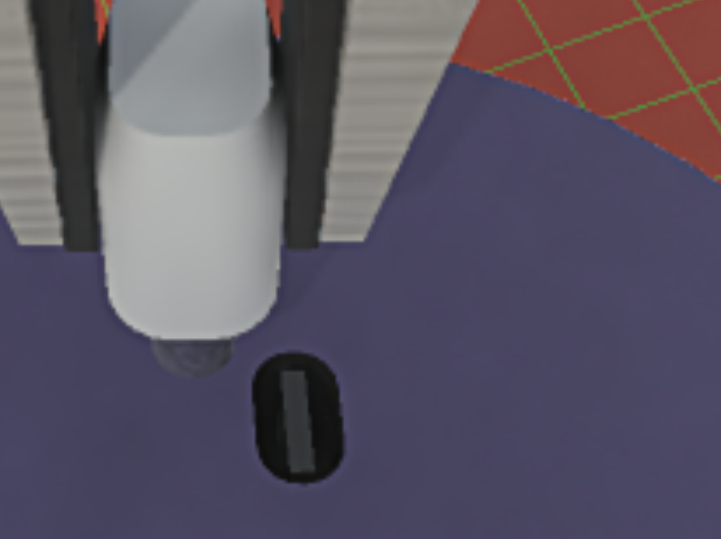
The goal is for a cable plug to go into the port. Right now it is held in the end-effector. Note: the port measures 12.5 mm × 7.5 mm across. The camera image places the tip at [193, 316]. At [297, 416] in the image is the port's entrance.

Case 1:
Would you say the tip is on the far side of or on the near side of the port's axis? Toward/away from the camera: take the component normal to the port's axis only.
far side
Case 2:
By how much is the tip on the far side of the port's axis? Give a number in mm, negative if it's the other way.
+4.8
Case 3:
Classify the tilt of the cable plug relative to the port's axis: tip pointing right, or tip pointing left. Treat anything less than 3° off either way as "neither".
neither
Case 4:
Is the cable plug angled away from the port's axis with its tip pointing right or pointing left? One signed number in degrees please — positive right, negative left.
0
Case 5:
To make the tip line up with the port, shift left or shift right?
right
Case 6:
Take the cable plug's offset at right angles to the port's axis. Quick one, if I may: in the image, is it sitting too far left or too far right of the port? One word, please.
left
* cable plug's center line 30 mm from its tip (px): [189, 86]
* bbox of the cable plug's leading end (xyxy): [151, 256, 234, 378]
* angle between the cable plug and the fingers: 0°
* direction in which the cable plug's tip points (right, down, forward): [0.02, 0.57, 0.82]
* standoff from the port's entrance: 7.6 mm
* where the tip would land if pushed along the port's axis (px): [193, 360]
